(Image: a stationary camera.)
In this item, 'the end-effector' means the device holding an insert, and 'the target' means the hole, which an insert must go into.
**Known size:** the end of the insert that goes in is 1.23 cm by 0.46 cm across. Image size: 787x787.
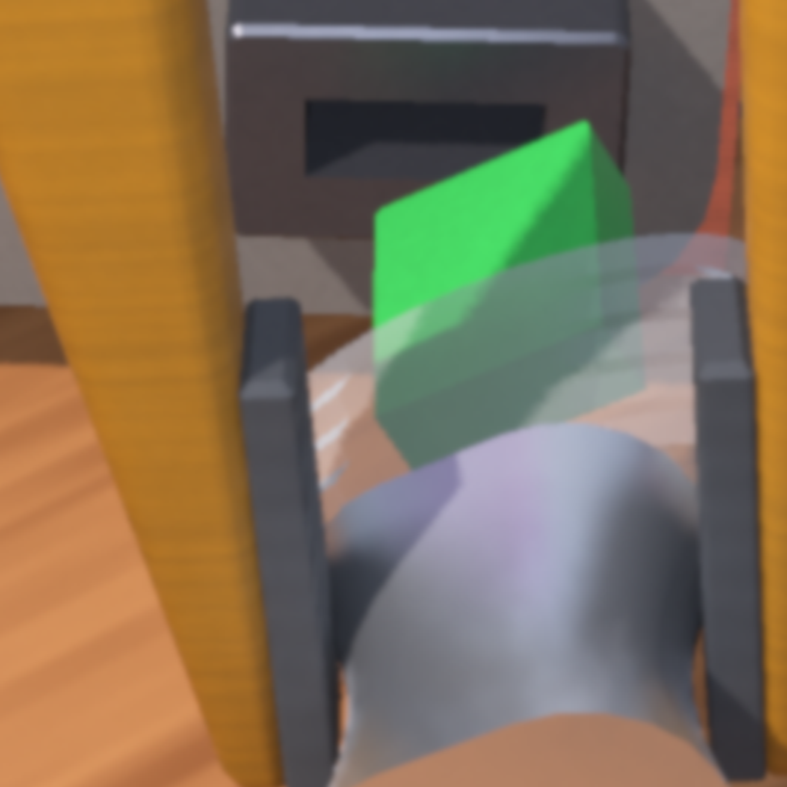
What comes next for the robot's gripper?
Swing the insert's back end 2° closer to the camera, pivoting on its leading end. Roll it 30° clockwise, as seen from its back end. Shift the insert 4.0 mm left and 1.0 mm farther from the camera. Then push it straight in.

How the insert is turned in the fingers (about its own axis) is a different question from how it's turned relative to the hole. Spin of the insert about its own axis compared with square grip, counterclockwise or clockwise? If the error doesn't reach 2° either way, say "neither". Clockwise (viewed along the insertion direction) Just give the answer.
Counterclockwise

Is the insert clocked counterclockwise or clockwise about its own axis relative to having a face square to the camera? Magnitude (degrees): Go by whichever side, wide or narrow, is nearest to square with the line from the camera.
Counterclockwise, 26°
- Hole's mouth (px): (424, 141)
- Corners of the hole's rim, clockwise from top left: (305, 98), (546, 104), (543, 182), (304, 176)
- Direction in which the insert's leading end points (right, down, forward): [0.06, -0.58, 0.81]
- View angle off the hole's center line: 34°
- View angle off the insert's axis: 37°
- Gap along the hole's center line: 6.4 mm
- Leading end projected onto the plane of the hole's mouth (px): (500, 125)
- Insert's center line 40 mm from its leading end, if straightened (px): (509, 725)
